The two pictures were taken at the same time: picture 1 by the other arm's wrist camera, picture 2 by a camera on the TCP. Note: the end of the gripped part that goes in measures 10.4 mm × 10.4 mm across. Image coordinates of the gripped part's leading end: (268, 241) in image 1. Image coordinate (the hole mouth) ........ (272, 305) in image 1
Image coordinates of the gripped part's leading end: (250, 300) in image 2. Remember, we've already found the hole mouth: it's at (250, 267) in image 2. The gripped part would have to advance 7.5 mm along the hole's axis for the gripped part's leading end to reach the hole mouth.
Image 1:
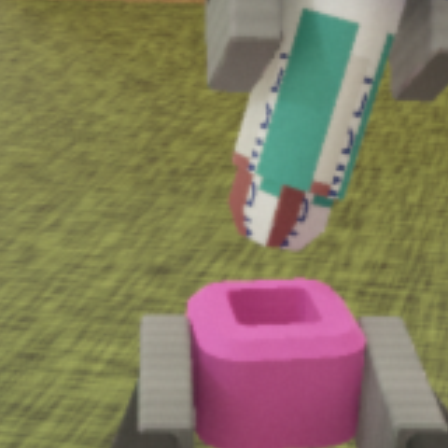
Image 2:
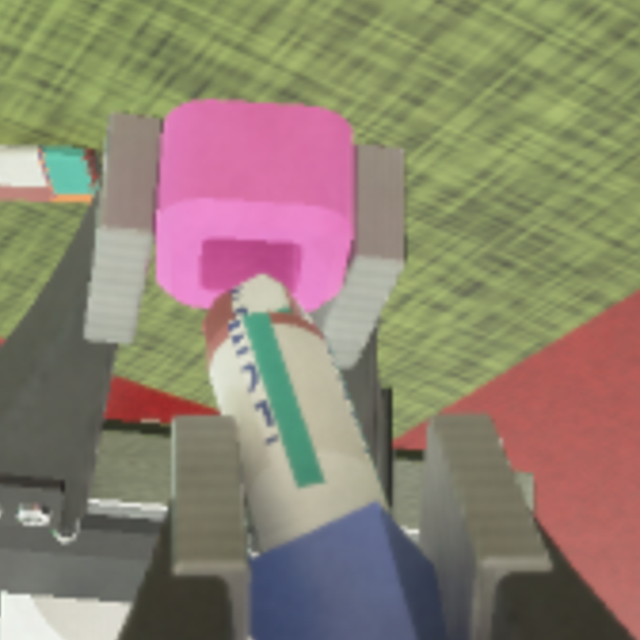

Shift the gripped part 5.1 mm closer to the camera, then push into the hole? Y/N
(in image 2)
No. That move goes the wrong way. Swing the gripped part's rear end 16 degrees left and 9 degrees farther from the camera, pivoting on its tip. Roll it 27 degrees clockwise, as seen from its rear end. Move the gripped part 5.1 mm farther from the camera. Then guide it straight in.

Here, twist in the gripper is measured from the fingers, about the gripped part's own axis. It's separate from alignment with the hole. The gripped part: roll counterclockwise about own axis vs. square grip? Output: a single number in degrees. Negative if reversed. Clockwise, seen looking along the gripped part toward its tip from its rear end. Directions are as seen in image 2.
27

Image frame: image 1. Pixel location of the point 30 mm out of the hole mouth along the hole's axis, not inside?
(284, 91)

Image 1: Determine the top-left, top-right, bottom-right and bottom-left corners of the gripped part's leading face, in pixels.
(236, 232), (270, 237), (300, 251), (265, 246)

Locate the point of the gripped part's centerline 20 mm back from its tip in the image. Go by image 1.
(310, 101)

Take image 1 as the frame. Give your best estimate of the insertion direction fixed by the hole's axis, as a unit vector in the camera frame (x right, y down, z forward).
[-0.03, 0.90, 0.44]

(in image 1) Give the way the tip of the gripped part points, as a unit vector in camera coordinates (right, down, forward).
[-0.27, 0.93, 0.24]

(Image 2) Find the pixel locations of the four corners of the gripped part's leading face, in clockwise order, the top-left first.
(212, 298), (264, 272), (287, 301), (237, 327)

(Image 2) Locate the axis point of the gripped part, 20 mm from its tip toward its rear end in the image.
(297, 441)

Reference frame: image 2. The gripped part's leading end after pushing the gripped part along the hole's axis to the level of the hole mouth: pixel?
(252, 244)

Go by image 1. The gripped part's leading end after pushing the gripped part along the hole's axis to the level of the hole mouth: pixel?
(265, 290)

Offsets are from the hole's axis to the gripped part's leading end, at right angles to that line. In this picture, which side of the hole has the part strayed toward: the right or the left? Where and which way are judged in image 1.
It has strayed toward the left.

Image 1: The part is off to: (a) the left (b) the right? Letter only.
a
